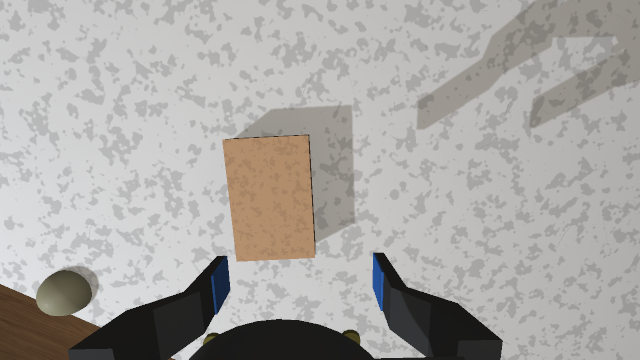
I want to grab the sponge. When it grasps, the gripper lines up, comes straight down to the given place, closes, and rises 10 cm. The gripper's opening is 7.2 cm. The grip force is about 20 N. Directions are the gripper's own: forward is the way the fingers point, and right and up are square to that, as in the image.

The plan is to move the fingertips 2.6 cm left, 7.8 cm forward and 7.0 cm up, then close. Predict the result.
It's held firmly, and lifts cleanly.

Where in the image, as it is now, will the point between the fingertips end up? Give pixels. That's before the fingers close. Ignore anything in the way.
(268, 130)

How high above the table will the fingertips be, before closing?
1.6 cm

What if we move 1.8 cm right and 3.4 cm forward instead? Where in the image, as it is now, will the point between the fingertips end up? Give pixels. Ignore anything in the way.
(333, 242)

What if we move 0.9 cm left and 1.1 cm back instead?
(279, 284)

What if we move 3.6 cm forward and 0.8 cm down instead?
(304, 252)

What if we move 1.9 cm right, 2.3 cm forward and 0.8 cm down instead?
(336, 262)

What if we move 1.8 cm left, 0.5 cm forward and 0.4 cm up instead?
(266, 260)

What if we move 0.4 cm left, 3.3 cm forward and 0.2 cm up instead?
(298, 240)

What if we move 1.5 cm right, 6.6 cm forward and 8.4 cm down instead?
(327, 323)
